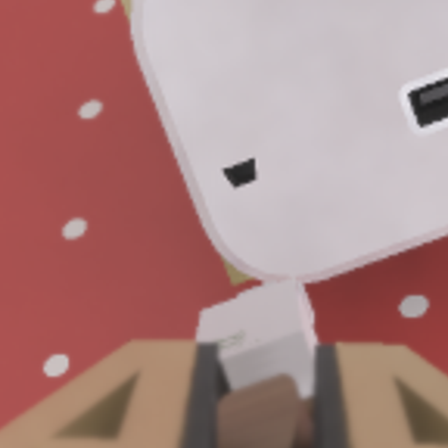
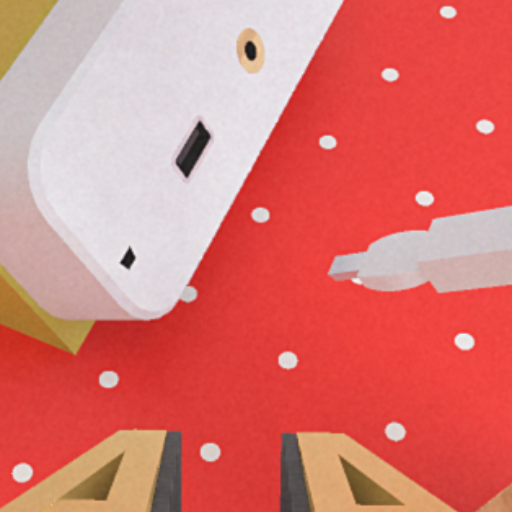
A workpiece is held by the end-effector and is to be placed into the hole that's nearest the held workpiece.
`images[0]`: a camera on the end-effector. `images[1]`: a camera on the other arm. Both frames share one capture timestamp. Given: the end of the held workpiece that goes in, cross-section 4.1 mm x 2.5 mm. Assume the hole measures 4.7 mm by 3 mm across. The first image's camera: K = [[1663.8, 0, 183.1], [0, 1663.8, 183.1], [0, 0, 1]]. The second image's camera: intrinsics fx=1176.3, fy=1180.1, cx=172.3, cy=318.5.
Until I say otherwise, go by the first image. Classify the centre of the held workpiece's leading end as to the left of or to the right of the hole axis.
Right
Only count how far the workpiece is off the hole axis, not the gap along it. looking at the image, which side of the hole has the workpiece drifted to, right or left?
right
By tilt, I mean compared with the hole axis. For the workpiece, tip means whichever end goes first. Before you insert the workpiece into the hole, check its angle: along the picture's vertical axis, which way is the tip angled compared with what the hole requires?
Down
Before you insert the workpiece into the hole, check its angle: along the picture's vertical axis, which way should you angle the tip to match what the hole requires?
Up
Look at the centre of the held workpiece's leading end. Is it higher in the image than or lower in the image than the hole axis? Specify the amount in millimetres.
5.3 mm lower
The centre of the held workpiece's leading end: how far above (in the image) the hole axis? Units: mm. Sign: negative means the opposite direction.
-5.3
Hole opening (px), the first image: (241, 174)
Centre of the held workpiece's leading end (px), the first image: (260, 297)
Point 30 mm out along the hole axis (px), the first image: (237, 219)
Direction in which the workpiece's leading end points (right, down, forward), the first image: [0.04, -0.09, 1.00]
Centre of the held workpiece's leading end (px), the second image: (335, 270)
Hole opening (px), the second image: (128, 259)
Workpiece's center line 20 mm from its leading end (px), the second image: (434, 256)
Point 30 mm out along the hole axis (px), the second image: (247, 253)
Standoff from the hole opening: 45.4 mm
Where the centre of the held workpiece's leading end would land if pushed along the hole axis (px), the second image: (146, 276)
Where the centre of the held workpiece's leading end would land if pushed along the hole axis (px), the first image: (262, 213)
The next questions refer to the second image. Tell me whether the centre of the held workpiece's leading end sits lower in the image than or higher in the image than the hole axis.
Lower
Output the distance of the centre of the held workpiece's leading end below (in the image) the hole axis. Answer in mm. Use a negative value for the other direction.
3.5
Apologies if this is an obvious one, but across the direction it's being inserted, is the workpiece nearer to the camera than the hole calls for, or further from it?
further
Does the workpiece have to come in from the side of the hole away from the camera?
Yes
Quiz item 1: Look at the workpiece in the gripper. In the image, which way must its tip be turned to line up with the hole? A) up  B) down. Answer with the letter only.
A
